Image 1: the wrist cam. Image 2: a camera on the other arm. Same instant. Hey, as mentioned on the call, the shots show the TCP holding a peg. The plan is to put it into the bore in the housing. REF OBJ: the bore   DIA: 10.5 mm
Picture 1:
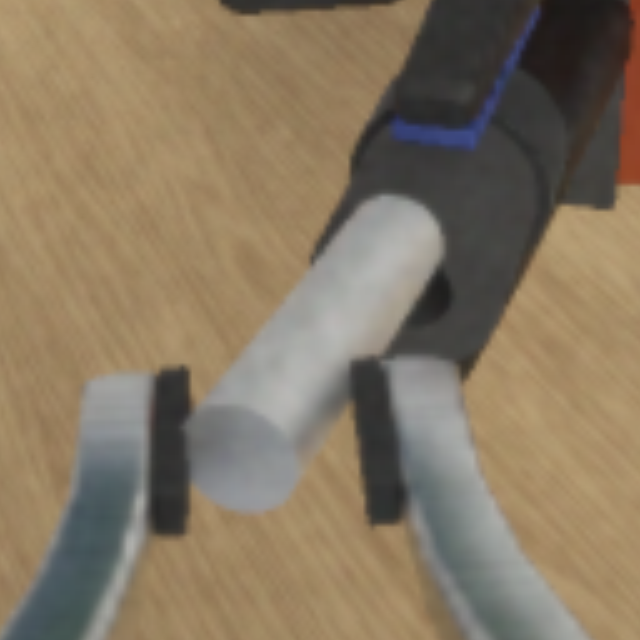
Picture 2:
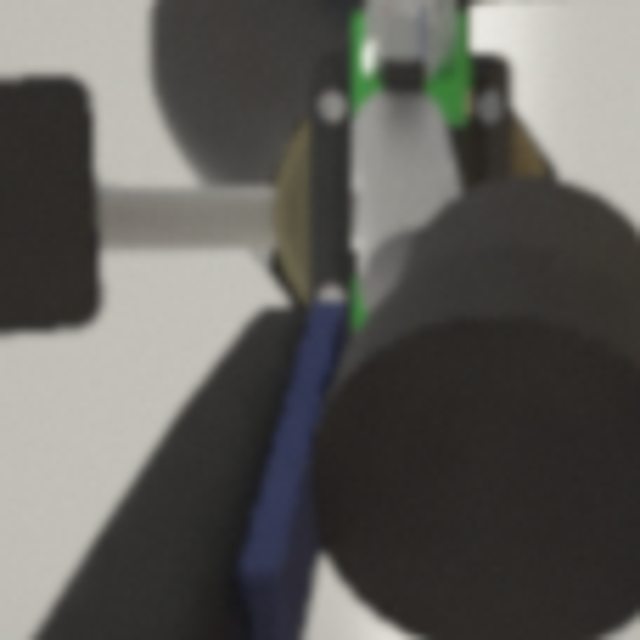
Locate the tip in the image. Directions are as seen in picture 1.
(394, 241)
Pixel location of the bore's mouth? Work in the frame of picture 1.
(404, 288)
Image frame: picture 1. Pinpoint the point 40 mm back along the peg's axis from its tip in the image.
(253, 437)
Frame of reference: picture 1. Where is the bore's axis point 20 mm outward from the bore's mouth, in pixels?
(351, 406)
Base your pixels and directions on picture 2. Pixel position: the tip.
(420, 284)
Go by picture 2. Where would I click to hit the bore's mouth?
(531, 305)
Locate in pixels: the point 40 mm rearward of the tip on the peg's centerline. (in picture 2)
(400, 141)
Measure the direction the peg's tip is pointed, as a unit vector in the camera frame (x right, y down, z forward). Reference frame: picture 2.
[0.08, 0.41, -0.91]
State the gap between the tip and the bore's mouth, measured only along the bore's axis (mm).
5 mm
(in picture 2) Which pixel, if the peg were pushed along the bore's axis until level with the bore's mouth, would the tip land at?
(412, 306)
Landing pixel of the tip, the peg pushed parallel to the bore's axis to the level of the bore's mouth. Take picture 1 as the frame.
(406, 215)
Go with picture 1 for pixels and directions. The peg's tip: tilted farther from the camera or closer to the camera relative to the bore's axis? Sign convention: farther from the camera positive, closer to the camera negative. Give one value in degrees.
9.2
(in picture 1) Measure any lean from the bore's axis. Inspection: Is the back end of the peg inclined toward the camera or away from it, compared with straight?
The back end is inclined 9.2° toward the camera.
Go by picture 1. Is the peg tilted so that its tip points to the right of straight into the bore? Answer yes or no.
yes
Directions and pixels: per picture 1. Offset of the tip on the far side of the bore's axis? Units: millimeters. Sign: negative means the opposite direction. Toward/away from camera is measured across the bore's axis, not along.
-9
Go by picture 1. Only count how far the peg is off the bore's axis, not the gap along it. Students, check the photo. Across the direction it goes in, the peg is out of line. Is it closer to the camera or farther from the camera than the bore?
Closer
